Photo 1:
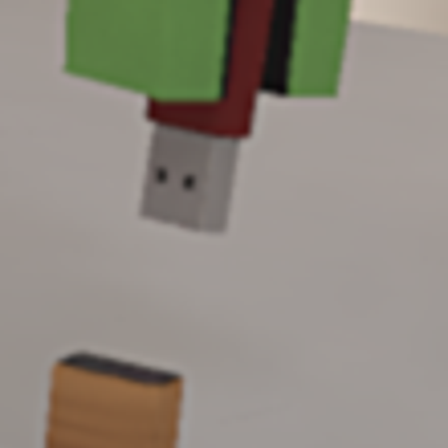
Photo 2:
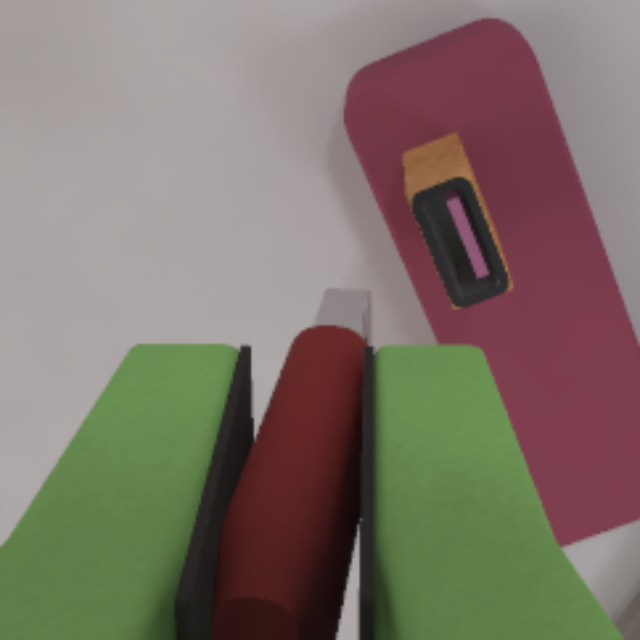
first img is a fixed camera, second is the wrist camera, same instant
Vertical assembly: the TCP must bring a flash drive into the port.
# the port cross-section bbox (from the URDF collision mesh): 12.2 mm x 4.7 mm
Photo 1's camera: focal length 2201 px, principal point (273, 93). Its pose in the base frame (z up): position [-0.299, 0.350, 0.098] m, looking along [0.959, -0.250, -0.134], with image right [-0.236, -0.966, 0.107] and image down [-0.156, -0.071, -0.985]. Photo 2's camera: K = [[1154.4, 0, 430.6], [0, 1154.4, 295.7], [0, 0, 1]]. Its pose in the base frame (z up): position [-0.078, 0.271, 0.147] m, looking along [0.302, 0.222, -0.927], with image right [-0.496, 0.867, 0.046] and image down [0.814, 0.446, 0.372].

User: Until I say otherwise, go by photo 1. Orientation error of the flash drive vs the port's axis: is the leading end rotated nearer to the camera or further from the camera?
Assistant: nearer

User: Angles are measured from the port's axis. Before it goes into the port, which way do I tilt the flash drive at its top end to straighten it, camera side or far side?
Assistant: Camera side

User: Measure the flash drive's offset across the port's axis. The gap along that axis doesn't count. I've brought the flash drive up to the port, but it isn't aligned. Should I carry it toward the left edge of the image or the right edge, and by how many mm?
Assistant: The left edge, 5.9 mm

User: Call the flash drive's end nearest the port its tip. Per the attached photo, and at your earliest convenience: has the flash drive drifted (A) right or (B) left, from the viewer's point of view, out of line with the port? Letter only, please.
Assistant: A

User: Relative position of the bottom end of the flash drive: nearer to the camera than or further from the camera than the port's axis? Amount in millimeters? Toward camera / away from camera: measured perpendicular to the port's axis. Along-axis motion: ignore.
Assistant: further, 11.4 mm

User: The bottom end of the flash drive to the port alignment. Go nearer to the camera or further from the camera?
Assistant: nearer

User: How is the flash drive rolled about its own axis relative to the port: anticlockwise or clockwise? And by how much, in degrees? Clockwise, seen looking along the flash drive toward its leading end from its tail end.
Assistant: clockwise, 23°

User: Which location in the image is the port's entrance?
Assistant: (118, 369)

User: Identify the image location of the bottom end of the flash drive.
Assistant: (181, 225)

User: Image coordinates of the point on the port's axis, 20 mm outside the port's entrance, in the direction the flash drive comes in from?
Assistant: (135, 205)

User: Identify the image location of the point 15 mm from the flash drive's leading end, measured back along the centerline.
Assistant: (200, 106)

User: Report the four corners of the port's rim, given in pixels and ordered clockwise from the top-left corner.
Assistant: (64, 362), (84, 355), (172, 375), (154, 383)

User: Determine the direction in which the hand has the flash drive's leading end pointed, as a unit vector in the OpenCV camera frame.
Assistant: [-0.16, 0.99, 0.03]

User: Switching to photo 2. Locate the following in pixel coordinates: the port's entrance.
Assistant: (461, 243)

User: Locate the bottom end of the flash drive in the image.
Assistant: (349, 344)

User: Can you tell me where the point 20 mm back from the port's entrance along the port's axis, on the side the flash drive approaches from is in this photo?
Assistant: (476, 314)

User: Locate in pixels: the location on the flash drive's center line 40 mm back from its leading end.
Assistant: (273, 617)

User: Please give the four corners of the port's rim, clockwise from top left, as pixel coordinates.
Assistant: (420, 201), (461, 185), (500, 284), (460, 299)

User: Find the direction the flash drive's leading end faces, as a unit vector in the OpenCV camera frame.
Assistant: [0.06, -0.41, 0.91]

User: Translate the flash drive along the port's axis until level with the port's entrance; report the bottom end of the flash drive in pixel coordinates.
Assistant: (351, 285)

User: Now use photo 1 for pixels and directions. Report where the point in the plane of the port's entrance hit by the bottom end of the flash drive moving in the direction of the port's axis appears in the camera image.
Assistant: (168, 349)

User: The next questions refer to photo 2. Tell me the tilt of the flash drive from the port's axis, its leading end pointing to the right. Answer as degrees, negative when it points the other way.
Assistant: 6
